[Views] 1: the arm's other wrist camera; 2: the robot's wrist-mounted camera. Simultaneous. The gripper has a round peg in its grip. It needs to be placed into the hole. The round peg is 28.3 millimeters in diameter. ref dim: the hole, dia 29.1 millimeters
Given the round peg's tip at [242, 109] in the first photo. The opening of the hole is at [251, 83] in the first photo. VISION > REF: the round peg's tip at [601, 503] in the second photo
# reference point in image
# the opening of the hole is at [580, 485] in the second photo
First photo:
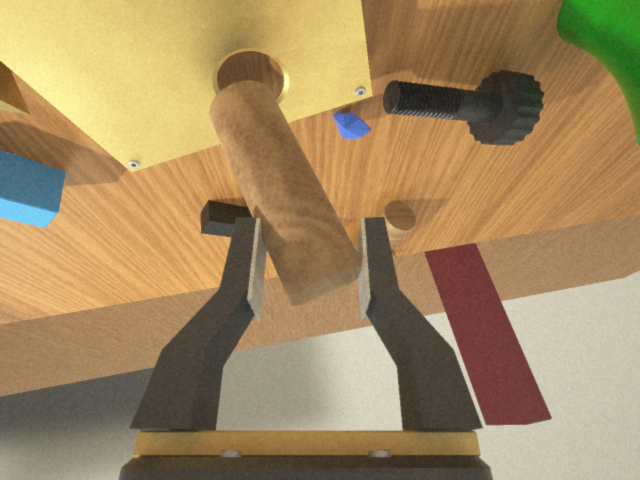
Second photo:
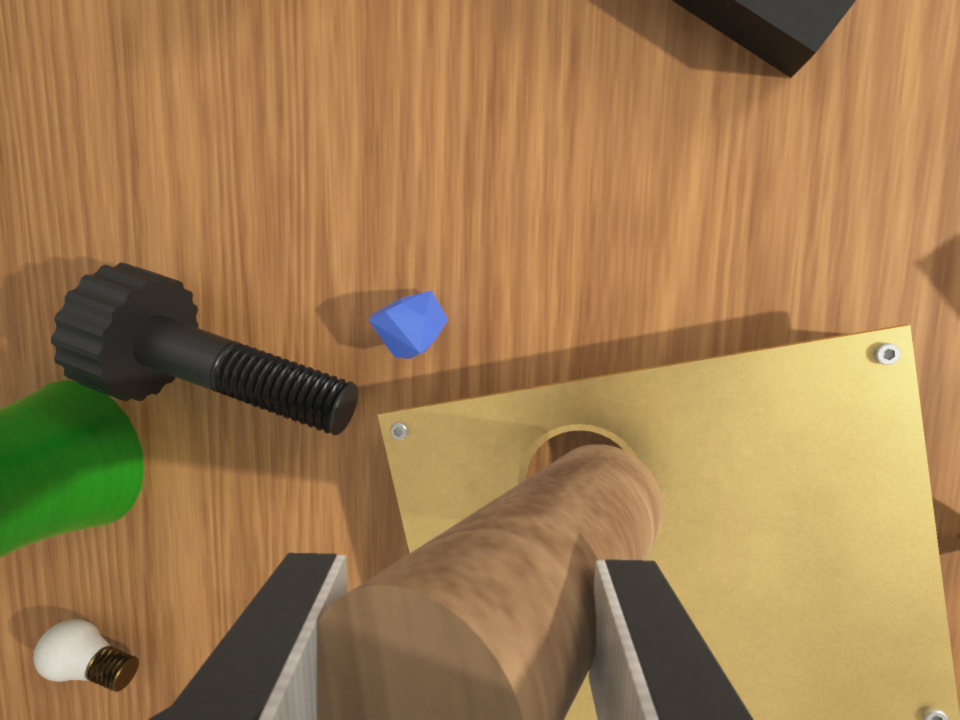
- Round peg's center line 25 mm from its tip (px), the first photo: [264, 154]
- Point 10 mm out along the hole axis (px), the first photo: [254, 99]
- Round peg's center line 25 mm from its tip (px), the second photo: [570, 537]
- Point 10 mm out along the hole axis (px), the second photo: [579, 500]
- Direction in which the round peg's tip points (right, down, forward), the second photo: [0.44, -0.05, 0.90]
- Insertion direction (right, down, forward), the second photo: [0.21, -0.15, 0.97]
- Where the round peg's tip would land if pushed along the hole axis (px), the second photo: [601, 483]
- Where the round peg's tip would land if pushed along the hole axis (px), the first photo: [239, 87]
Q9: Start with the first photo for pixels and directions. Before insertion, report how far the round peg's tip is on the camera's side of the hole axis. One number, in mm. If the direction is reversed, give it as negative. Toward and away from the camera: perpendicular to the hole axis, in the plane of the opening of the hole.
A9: -1.5
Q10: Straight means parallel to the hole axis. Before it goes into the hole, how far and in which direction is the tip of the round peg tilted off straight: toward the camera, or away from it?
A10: 4.2° toward the camera
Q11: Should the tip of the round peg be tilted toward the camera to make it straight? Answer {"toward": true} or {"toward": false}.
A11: {"toward": false}
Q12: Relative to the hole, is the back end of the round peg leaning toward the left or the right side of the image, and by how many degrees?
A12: Toward the right side, 14.5 degrees
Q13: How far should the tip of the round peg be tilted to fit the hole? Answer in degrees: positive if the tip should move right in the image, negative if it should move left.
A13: +14.5°
